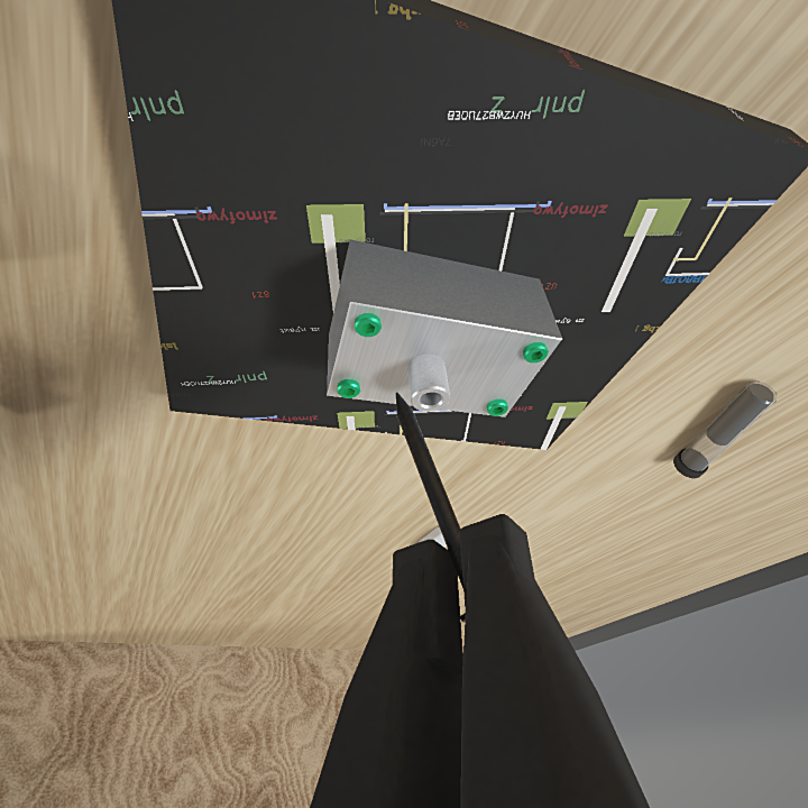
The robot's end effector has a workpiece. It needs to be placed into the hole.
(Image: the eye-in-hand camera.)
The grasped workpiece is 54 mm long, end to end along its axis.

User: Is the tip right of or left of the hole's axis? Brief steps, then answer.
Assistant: Tip at (396, 392), hole at (430, 400)
Gap along the axis ≈ 2.0 mm
Pushed straight in, it lands at (396, 386)
Its miss has a component of 32.8 px left
Scale that way ≈ 3.87 px/mm
Offset = 32.8 / 3.87 = 8.5 mm
So: Left
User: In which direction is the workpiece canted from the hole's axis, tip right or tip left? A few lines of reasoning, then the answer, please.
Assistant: Tip at (396, 392)
30 mm back along its center line: (439, 501)
If it were straight, that would be at (405, 502)
The difference has a component of 33.9 px right
At about 4.64 px/mm, that's 33.9 / 4.64 = 7.3 mm
Its tail end leans asin(7.3 / 30) = 14° that way, so its tip points left
So: Left
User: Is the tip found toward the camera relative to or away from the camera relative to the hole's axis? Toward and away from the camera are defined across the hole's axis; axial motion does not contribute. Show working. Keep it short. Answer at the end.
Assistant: Tip at (396, 392), hole at (430, 400)
Gap along the axis ≈ 2.0 mm
Pushed straight in, it lands at (396, 386)
Its miss has a component of 17.2 px toward the camera
Scale that way ≈ 2.44 px/mm
Offset = 17.2 / 2.44 = 7.0 mm
So: Toward
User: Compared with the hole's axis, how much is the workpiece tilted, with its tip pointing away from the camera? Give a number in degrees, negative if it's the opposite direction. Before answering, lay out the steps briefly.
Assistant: If it were straight, the workpiece would be seen about 51° from end-on
It's seen about 58° from end-on
Its tail end leans 58 - 51 = 7° away from the camera, so its tip points toward the camera
So: -7
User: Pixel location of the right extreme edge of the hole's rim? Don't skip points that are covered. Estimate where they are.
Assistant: (441, 399)
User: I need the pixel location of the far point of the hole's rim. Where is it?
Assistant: (431, 407)
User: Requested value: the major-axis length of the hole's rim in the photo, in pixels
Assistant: 22 px
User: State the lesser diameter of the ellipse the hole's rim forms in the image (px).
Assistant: 14 px
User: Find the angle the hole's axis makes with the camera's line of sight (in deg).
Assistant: 52°
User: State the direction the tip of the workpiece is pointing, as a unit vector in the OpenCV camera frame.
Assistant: [-0.32, -0.80, 0.50]
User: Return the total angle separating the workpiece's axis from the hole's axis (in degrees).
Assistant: 16°
